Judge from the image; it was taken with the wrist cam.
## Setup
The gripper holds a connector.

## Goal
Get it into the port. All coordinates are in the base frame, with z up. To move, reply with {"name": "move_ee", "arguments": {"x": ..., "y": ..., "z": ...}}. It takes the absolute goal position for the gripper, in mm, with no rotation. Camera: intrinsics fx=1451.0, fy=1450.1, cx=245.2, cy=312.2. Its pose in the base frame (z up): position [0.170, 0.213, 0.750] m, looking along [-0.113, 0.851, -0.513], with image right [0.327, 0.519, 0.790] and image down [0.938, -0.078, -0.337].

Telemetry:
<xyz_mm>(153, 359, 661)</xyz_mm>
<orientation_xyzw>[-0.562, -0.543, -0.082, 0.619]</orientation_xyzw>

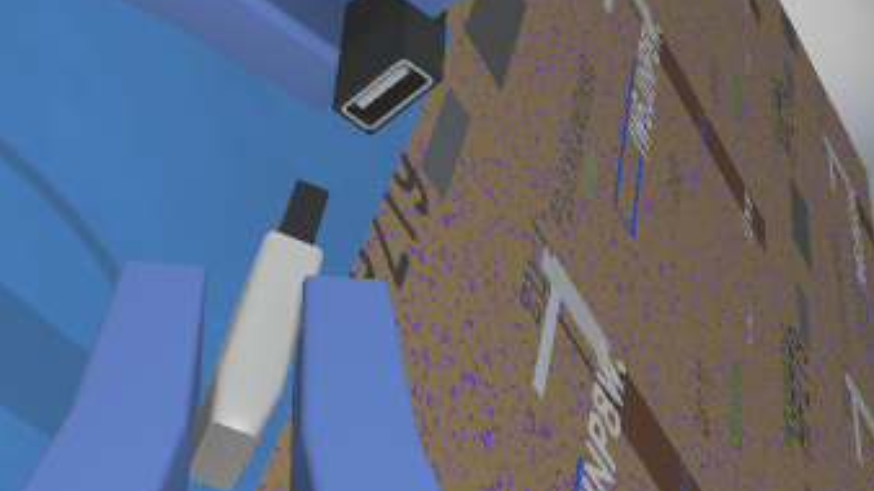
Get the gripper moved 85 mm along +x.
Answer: {"name": "move_ee", "arguments": {"x": 238, "y": 359, "z": 661}}
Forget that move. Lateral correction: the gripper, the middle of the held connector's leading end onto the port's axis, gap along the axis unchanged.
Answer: {"name": "move_ee", "arguments": {"x": 158, "y": 364, "z": 668}}
